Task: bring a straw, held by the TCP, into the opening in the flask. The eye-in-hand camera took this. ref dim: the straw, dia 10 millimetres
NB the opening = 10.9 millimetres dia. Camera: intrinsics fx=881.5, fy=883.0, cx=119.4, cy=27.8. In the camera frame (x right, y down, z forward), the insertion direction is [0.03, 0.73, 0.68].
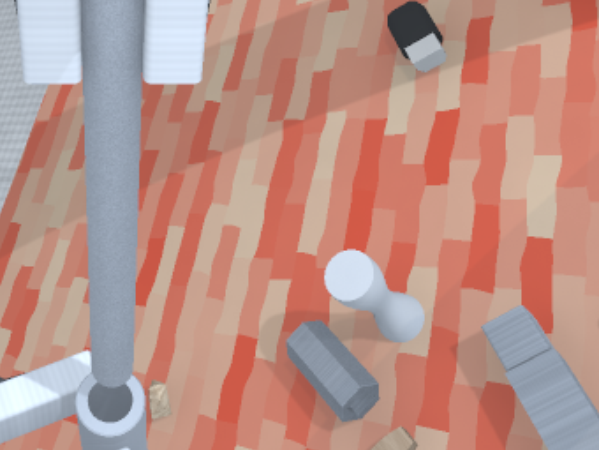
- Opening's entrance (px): (110, 399)
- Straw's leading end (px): (112, 367)
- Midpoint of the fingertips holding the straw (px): (112, 56)
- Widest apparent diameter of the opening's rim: 46 px
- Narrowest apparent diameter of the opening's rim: 44 px
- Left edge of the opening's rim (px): (87, 402)
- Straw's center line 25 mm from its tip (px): (112, 308)
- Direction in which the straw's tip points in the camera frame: [-0.01, 0.76, 0.65]
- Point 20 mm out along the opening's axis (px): (106, 360)
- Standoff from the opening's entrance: 0.009 m
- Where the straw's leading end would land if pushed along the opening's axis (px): (113, 384)
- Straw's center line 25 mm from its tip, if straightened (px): (107, 313)
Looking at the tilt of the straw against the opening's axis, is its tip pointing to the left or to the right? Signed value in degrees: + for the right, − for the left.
-2
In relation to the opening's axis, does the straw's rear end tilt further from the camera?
Yes
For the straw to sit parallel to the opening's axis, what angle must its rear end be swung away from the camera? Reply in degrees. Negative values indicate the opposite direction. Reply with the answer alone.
-3
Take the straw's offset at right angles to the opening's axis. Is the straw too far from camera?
Yes
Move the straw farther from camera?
No
